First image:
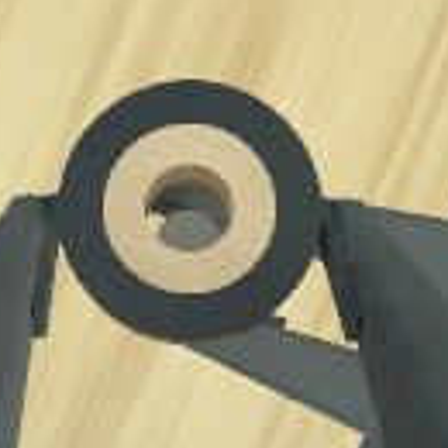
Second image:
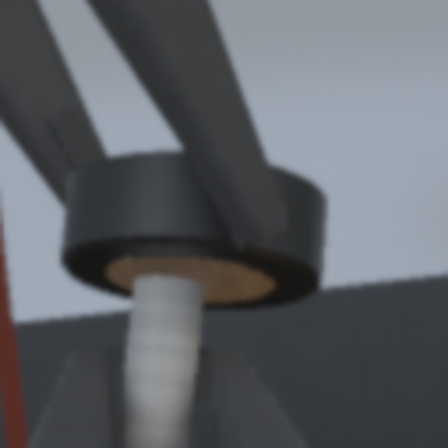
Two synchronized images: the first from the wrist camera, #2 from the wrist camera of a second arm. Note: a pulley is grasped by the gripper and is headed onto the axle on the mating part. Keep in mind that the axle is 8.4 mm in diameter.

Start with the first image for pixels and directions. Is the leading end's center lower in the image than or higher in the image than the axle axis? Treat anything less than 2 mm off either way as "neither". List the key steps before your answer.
Leading end at [188, 221], axle at [188, 241]
Gap along the axis ≈ 0.8 mm
Pushed straight on, it lands at [188, 222]
Its miss has a component of 18.8 px up in the image
Scale that way ≈ 7.61 px/mm
Offset = 18.8 / 7.61 = 2.5 mm
Answer: higher
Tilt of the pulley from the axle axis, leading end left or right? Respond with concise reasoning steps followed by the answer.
Leading end at [188, 221]
10 mm back along its center line: [189, 208]
If it were straight, that would be at [192, 208]
The difference has a component of 3.6 px left
At about 8.28 px/mm, that's 3.6 / 8.28 = 0.4 mm
Its back end leans asin(0.4 / 10) = 2° that way, so its leading end points right
Answer: right
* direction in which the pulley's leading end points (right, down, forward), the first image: [0.04, 0.18, 0.98]
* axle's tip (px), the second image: [169, 284]
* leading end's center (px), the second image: [189, 280]
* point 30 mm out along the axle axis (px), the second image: [193, 49]
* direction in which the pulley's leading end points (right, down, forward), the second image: [-0.10, 0.98, -0.19]
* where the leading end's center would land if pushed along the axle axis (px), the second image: [188, 287]
